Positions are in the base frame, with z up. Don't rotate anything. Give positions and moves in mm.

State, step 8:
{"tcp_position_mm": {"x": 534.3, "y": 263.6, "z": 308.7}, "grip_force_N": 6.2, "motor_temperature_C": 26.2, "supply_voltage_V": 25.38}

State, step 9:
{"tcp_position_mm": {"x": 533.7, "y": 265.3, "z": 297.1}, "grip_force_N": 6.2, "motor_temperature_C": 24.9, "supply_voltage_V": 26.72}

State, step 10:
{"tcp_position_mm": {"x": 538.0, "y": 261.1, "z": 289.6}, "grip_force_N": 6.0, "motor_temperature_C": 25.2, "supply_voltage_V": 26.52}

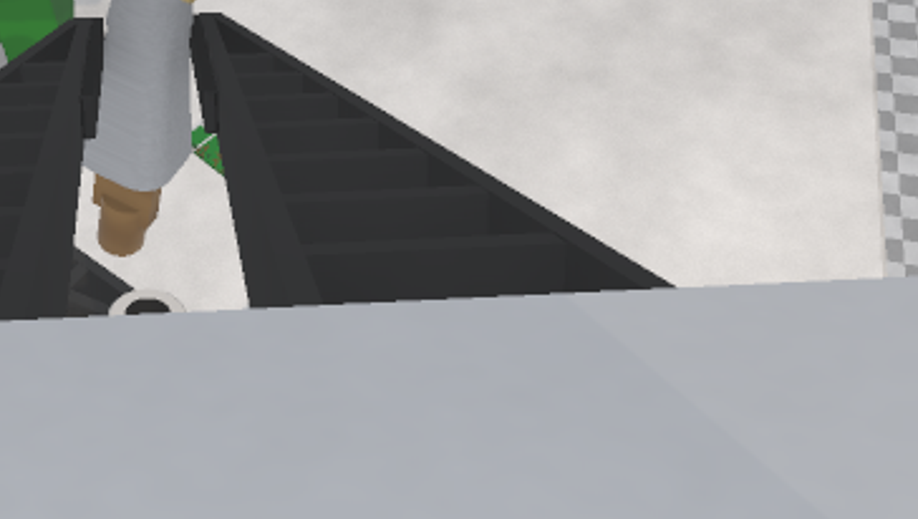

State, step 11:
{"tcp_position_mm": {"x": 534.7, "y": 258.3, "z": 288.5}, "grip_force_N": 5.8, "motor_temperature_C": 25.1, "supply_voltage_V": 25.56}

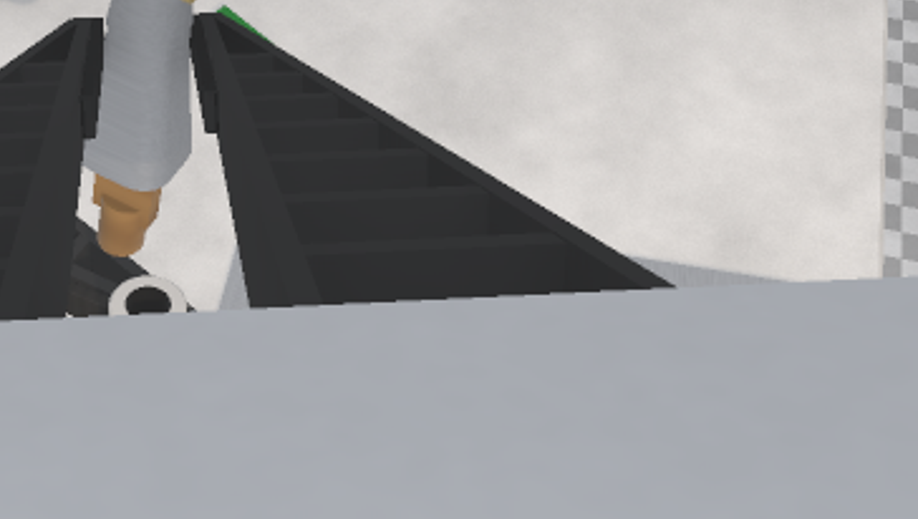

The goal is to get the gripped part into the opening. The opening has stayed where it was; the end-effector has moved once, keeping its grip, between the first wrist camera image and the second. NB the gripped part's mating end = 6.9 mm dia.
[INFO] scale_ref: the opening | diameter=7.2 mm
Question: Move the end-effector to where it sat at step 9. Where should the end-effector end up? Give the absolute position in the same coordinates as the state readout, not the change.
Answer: {"x": 533.7, "y": 265.3, "z": 297.1}
